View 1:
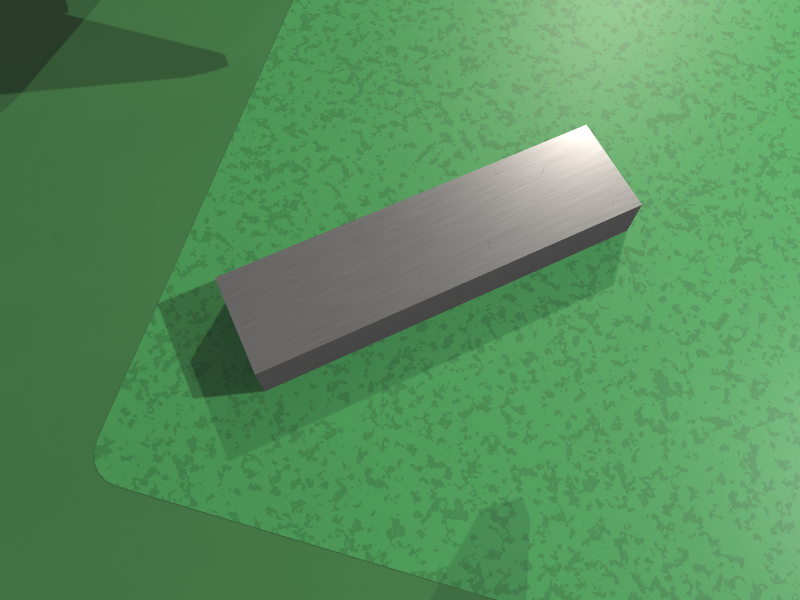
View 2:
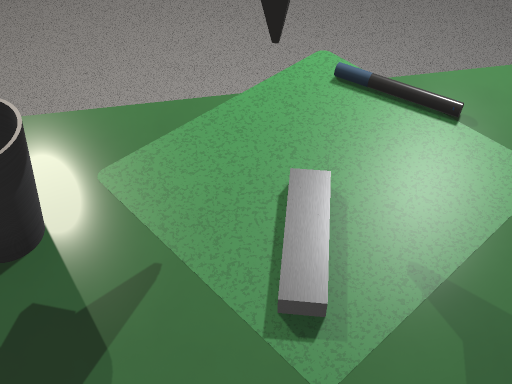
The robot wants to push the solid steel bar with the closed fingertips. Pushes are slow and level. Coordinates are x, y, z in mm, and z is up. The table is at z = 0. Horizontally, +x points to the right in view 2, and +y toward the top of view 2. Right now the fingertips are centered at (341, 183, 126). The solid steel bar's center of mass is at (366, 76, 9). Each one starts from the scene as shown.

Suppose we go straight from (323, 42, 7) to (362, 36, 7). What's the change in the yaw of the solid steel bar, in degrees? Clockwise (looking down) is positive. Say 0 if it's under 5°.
-17

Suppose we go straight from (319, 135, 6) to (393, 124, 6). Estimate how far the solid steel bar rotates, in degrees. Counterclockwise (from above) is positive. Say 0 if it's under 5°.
-30

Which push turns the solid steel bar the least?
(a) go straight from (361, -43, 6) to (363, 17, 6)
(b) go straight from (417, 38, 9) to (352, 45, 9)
(a)

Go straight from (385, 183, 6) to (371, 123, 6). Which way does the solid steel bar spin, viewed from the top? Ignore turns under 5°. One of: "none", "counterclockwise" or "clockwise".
none

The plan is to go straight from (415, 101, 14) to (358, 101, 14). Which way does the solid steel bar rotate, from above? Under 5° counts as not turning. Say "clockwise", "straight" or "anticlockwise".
anticlockwise

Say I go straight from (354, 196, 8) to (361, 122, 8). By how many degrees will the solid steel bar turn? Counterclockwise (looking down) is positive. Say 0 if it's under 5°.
0

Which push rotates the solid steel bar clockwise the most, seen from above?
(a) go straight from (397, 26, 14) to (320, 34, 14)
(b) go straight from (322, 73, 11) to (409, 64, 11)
(a)
